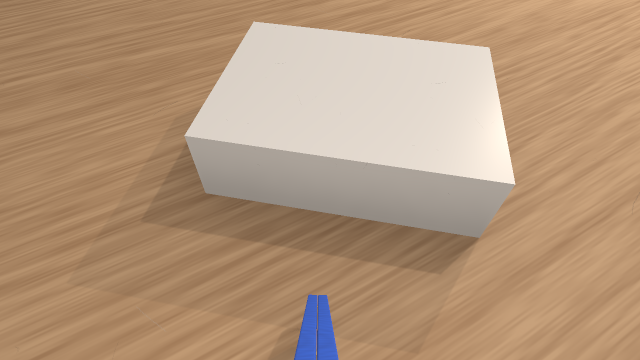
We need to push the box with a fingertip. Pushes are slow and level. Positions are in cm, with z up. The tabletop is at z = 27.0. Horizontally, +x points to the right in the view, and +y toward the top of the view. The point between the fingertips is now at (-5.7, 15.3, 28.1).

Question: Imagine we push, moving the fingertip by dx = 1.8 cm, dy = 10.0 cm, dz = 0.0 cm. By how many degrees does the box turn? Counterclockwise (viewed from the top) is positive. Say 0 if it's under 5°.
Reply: 0

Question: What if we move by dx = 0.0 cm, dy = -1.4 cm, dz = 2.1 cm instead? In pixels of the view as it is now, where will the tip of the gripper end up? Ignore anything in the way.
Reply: (317, 326)

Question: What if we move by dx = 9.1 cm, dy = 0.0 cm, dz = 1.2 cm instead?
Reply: (572, 296)

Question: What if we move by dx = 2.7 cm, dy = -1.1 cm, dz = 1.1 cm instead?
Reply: (397, 327)

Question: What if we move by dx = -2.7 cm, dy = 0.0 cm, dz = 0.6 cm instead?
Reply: (244, 301)
